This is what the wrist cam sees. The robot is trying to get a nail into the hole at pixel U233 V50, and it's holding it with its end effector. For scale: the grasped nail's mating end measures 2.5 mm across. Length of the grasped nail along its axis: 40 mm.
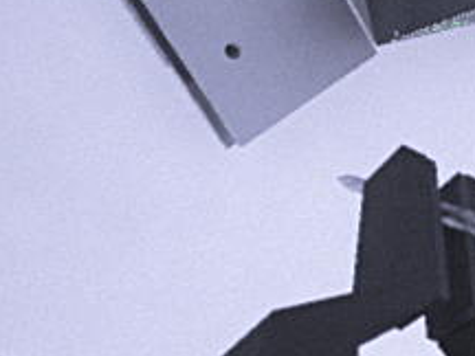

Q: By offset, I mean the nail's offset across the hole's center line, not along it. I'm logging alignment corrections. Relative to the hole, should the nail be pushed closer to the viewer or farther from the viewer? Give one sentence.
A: It should be pushed farther from the viewer.

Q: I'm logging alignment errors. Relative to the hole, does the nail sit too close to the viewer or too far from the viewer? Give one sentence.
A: It sits too close to the viewer.

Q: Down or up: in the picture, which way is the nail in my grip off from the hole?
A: down

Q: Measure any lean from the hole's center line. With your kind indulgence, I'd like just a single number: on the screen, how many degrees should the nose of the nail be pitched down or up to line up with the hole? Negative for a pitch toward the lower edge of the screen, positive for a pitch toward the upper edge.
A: -9°

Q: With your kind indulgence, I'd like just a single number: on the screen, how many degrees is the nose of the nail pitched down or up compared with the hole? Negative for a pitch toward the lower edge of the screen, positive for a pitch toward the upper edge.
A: +9°
